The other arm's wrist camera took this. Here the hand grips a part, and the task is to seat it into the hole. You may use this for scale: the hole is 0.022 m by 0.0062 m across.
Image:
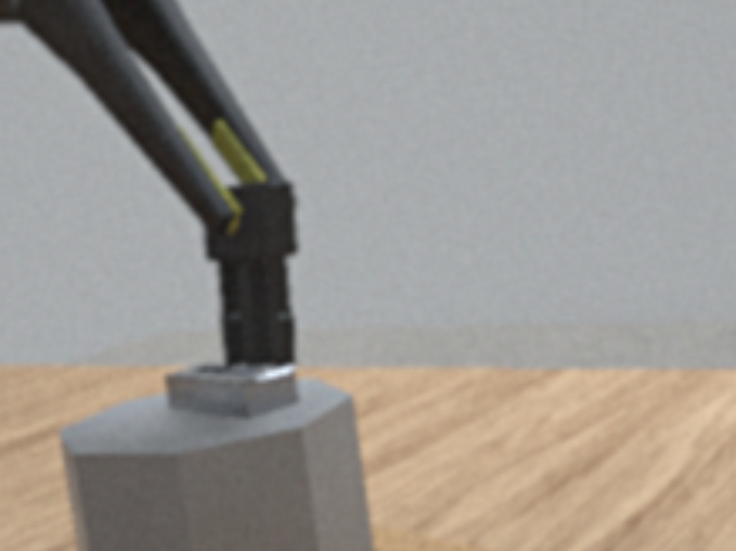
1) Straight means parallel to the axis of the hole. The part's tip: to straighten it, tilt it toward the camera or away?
Away, by 4°.
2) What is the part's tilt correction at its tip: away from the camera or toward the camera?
The tip needs 4° away from the camera.
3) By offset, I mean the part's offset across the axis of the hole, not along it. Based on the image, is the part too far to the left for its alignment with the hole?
No
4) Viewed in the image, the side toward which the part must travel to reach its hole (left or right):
Left
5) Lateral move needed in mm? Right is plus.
-7.2 mm
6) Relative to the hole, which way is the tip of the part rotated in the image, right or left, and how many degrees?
Left, 3 degrees
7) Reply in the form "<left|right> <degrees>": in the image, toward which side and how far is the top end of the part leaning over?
right 3
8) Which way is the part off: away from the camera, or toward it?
toward
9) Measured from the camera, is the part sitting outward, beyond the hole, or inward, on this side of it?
Inward
